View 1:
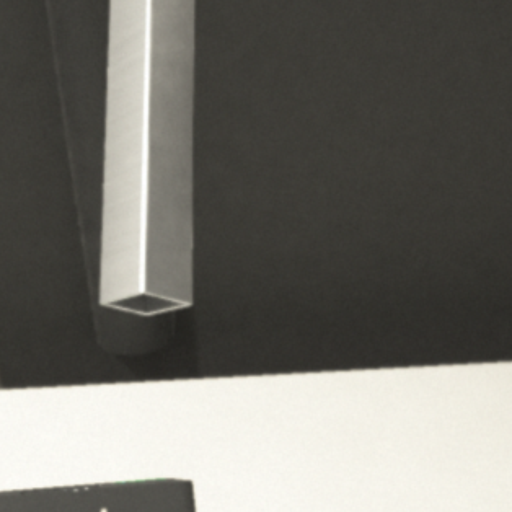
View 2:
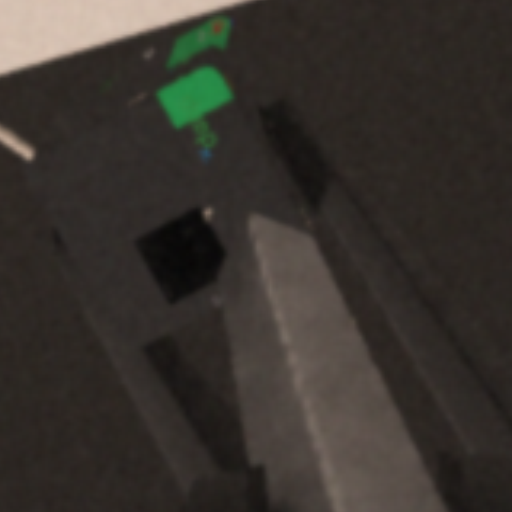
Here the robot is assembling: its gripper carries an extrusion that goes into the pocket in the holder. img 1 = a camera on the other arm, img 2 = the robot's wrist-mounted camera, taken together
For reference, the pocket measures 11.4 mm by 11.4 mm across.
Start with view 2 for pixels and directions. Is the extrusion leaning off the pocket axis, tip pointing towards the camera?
no
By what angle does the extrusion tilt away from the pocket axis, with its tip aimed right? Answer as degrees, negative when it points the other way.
-4
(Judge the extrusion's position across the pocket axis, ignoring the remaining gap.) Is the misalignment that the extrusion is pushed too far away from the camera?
No
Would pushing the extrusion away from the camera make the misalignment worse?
No
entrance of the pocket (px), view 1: (60, 489)
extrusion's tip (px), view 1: (145, 303)
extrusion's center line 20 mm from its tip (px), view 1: (148, 178)
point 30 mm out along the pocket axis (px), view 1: (43, 284)
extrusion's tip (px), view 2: (266, 259)
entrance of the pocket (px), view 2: (184, 255)
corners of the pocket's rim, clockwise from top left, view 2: (131, 241), (199, 204), (237, 270), (169, 306)
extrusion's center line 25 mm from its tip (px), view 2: (280, 303)
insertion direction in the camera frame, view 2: [0.00, -0.15, 0.99]
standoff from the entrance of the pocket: 26.0 mm
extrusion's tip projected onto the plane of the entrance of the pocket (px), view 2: (269, 203)
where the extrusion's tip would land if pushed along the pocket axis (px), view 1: (163, 480)
